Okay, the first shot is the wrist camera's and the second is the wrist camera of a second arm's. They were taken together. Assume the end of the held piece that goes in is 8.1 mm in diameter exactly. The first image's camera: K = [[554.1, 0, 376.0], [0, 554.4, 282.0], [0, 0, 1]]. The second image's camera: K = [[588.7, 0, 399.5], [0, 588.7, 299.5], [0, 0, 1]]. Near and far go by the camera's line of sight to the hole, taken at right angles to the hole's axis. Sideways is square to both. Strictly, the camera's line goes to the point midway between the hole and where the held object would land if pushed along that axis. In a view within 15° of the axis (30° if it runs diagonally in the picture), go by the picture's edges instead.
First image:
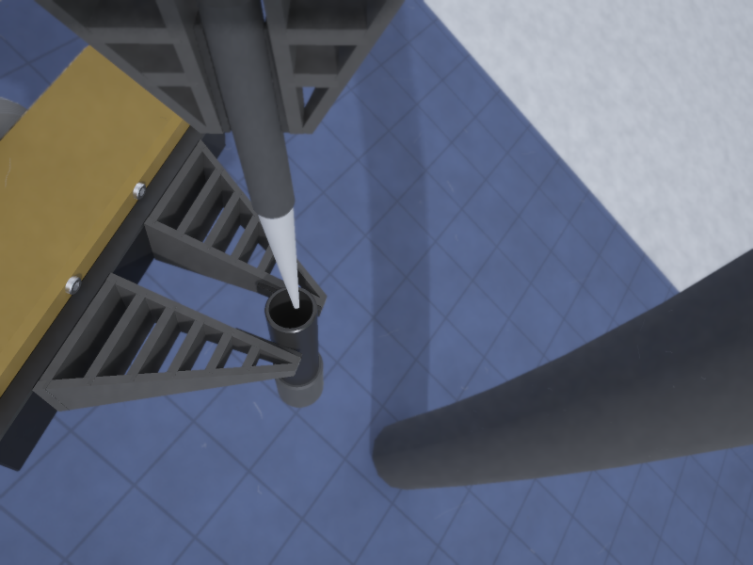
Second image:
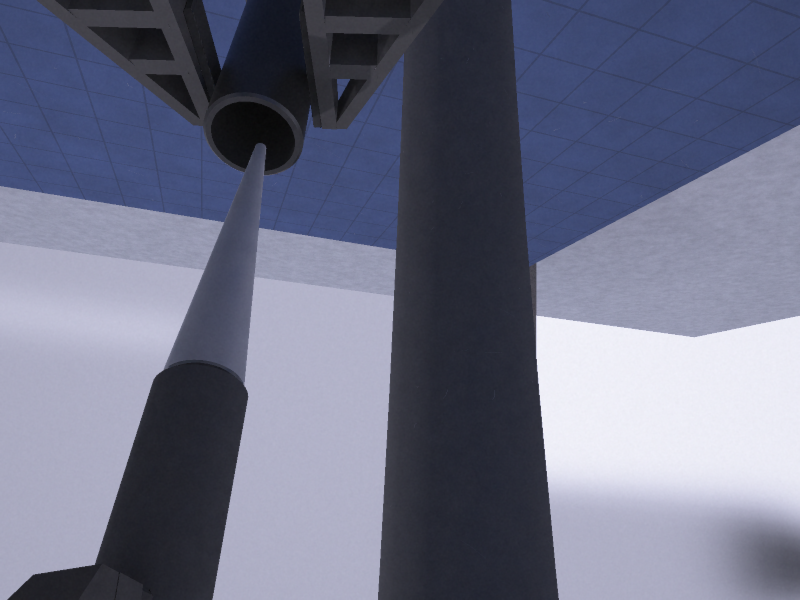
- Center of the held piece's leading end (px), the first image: (296, 306)
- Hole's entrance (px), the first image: (291, 308)
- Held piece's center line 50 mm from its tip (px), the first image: (269, 185)
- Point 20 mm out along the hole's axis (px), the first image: (286, 273)
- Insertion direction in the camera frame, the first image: [-0.08, 0.49, 0.87]
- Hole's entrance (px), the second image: (253, 138)
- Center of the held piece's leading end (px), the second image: (260, 147)
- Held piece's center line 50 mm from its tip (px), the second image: (189, 437)
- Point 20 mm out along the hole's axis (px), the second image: (228, 231)
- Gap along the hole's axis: 0.5 mm
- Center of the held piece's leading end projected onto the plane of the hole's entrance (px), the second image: (261, 145)
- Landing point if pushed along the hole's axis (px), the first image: (296, 306)

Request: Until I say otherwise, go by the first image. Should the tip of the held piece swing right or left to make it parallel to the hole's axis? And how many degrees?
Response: Left, 3 degrees

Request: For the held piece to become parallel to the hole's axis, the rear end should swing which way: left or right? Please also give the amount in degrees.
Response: Right, 3 degrees

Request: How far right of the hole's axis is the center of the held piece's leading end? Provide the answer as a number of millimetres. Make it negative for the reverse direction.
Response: 1.6

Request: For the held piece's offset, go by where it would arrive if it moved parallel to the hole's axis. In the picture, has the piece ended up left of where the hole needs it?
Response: No

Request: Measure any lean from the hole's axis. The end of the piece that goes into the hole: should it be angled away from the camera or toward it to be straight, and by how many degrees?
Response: Away from the camera, 4°

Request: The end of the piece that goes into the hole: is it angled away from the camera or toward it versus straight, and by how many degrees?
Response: Toward the camera, 4°
